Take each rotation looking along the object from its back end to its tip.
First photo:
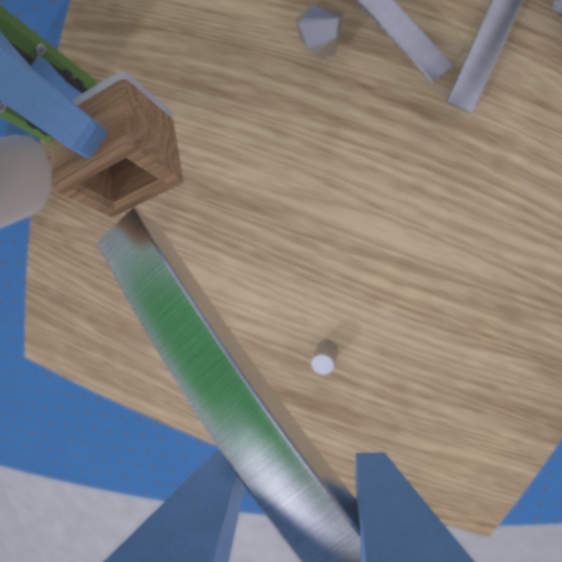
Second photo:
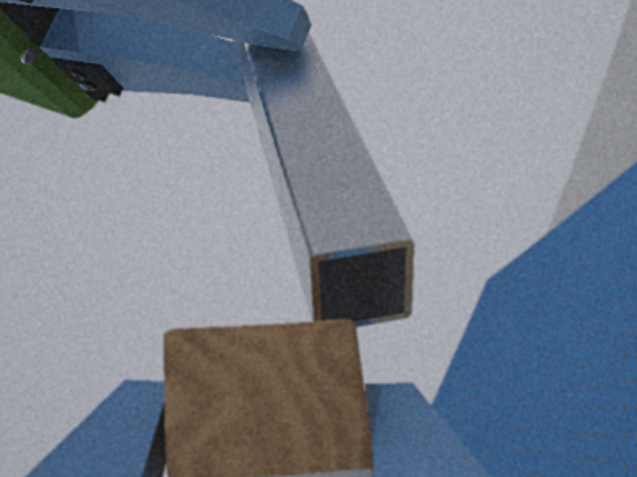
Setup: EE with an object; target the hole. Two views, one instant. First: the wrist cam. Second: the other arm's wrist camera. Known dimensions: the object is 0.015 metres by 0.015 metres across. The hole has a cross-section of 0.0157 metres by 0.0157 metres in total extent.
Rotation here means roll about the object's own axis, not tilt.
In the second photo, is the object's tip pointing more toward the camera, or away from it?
toward
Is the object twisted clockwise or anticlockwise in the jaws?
anticlockwise
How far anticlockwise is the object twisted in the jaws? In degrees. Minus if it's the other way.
18
